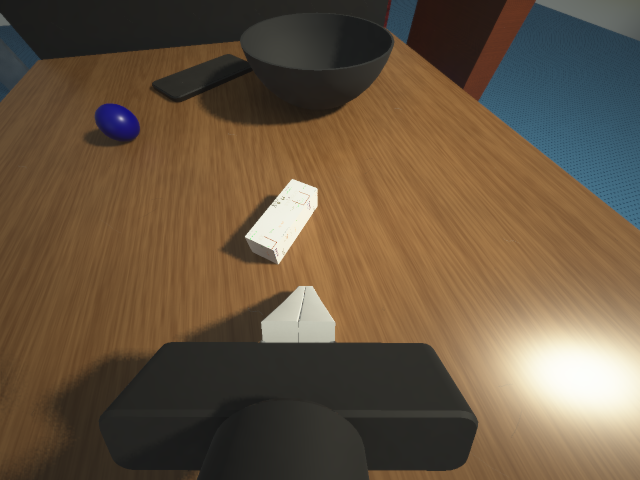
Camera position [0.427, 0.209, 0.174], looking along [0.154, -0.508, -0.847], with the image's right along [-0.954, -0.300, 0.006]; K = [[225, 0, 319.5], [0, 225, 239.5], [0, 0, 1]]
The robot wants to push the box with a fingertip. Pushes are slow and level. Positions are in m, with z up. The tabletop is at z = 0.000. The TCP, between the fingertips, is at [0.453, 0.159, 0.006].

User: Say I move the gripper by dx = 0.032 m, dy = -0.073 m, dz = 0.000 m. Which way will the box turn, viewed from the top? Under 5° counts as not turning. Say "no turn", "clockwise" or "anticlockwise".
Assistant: anticlockwise

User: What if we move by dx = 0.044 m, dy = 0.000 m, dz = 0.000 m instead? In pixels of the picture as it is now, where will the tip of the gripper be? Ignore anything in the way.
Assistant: [253, 278]

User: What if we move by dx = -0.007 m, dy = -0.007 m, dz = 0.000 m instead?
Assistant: [317, 288]
